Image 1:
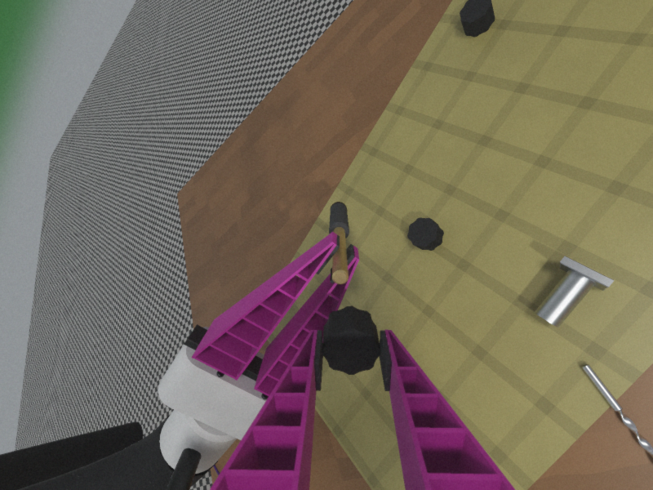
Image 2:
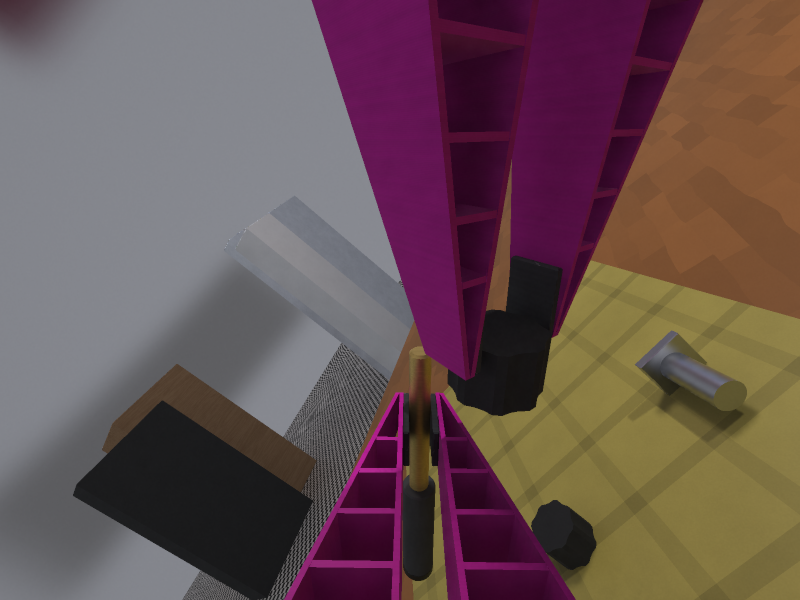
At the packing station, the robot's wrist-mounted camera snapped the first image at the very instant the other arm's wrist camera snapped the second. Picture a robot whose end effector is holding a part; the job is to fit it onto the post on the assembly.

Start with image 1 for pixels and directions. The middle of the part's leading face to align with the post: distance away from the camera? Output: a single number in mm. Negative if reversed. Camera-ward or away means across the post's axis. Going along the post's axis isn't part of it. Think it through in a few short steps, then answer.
Image 1: leading end at [349, 327], post at [340, 278]
Image 2: leading end at [493, 385], post at [420, 350]
Let g be the gap along the axis, d the offset away from image 1's camera, and s the offset to the right in image 1
s ≈ 3.7 mm
In image 1 it looks 26.5 mm out along the axis: 0.48 g + 0.88 d - 0.02 s = 26.5
In image 2 it looks -10.0 mm out along the axis: 0.86 g - 0.39 d + 0.33 s = -10.0
Solving: g = 0.5 mm, d = 29.9 mm
Answer: -29.9

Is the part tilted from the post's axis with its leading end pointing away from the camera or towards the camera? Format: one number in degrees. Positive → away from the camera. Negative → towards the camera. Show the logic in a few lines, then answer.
Leading end at [349, 327]
10 mm back along its center line: [350, 340]
If it were straight, that would be at [350, 340]
The difference has a component of 0.1 px towards the camera
At about 1.59 px/mm, that's 0.1 / 1.59 = 0.1 mm
Its tail end leans asin(0.1 / 10) = 1° that way, so its leading end points away from the camera
Answer: 1

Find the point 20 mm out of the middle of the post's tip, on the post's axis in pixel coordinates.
[340, 300]

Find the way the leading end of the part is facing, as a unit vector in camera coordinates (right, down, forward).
[0.04, -0.39, 0.92]

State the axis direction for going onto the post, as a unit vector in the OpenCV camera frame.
[0.03, -0.40, 0.92]

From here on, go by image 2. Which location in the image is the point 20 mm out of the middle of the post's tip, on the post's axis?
[421, 299]

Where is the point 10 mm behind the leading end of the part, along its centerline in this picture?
[496, 357]

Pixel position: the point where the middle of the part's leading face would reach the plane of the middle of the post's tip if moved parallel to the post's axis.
[493, 387]

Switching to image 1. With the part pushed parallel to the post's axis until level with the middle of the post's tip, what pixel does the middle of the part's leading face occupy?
[349, 327]
